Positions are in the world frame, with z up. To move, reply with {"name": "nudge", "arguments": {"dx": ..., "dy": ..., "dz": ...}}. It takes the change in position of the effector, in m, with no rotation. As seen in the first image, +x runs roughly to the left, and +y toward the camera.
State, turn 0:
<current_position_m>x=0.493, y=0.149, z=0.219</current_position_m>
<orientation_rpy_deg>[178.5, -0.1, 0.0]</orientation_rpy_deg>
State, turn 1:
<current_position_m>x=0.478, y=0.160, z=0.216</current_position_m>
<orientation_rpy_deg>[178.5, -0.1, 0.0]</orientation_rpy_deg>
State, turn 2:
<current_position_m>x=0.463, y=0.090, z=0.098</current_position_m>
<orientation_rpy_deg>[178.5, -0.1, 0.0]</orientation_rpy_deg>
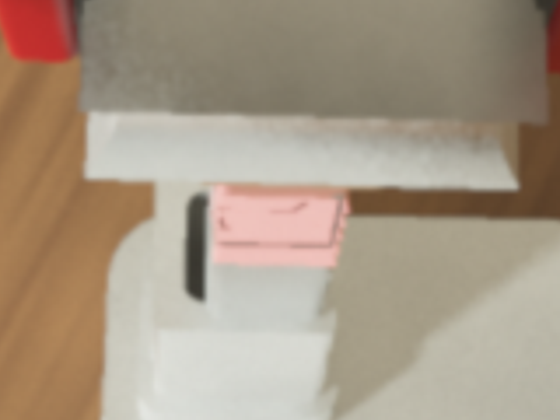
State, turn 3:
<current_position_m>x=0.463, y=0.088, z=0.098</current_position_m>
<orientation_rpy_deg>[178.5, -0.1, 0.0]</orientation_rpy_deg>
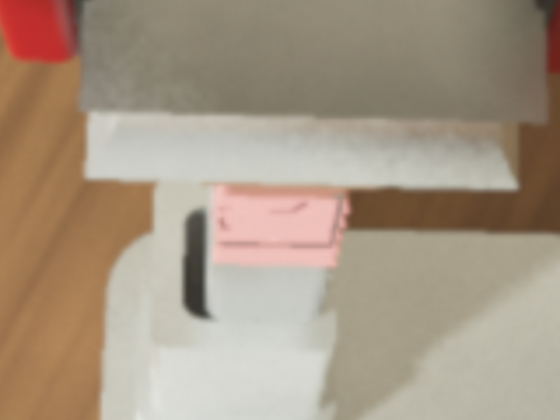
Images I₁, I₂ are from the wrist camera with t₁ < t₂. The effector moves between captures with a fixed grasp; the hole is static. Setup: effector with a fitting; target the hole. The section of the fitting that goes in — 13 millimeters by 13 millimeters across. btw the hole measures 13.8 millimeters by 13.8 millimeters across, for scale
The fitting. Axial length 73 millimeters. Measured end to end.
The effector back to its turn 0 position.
{"name": "nudge", "arguments": {"dx": 0.030, "dy": 0.061, "dz": 0.121}}
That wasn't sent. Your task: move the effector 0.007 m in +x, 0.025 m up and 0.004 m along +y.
{"name": "nudge", "arguments": {"dx": 0.007, "dy": 0.004, "dz": 0.025}}
